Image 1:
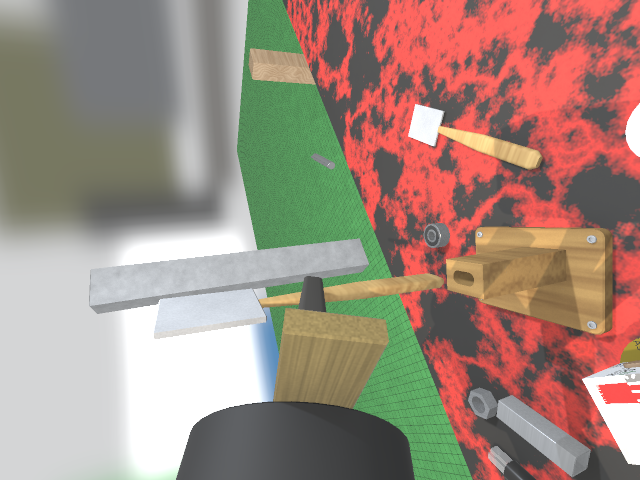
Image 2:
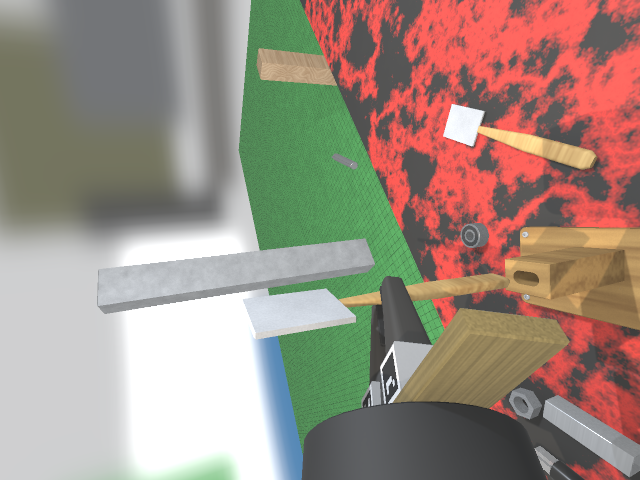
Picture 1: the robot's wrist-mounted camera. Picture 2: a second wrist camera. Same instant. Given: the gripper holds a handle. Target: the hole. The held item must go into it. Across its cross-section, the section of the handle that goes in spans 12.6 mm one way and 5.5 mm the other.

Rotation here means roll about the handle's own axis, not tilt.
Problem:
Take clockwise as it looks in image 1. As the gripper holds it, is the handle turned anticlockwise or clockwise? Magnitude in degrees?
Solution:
anticlockwise, 29°
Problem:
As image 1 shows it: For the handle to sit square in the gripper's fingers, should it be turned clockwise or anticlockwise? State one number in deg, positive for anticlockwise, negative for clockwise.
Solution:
-29
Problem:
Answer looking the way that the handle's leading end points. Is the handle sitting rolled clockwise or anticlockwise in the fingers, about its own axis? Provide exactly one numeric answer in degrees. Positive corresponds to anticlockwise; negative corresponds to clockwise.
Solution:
+29
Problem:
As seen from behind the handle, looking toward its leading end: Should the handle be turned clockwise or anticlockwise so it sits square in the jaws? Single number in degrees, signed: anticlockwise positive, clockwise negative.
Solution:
-29
